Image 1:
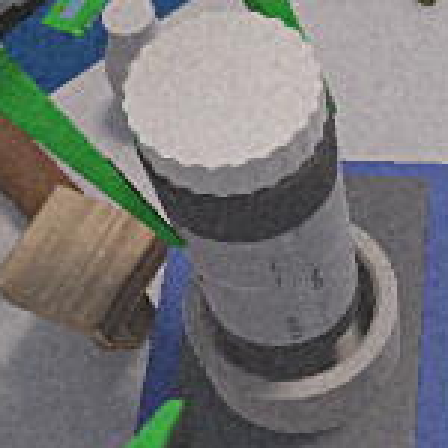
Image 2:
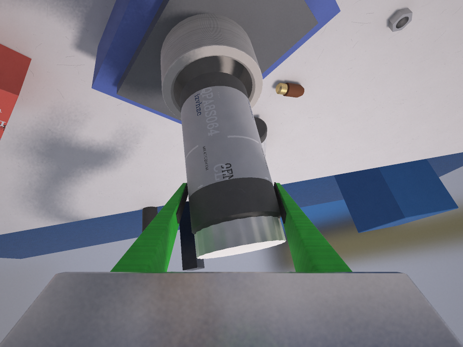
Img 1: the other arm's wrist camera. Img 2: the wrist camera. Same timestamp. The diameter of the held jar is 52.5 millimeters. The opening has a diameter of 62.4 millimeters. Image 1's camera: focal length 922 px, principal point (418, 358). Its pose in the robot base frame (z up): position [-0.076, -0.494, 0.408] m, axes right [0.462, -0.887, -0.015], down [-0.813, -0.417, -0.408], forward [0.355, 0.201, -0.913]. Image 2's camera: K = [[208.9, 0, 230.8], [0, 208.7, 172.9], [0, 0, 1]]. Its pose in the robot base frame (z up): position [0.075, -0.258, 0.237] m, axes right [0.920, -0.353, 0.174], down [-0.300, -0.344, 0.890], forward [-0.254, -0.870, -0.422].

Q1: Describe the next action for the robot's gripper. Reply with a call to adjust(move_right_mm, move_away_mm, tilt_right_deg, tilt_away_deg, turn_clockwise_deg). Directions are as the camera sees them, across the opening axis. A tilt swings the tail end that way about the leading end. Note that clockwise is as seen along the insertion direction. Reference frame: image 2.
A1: adjust(1.1, -0.9, 0, 0, 0)
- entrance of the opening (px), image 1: (290, 299)
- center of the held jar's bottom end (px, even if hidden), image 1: (288, 298)
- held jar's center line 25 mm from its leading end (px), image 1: (277, 263)
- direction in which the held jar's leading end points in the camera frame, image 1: [0.02, 0.41, 0.91]
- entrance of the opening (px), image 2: (214, 94)
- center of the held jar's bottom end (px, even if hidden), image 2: (213, 99)
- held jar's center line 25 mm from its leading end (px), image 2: (218, 124)
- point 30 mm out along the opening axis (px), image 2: (220, 124)
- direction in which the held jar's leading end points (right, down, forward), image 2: [-0.17, -0.89, 0.42]
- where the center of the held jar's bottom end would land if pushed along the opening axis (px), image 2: (213, 95)
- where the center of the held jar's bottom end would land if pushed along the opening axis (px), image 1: (289, 302)

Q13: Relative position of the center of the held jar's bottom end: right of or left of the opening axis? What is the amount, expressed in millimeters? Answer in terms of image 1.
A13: 0.6 mm left

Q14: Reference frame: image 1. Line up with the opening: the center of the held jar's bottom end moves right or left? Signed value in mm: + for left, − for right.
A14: -0.6
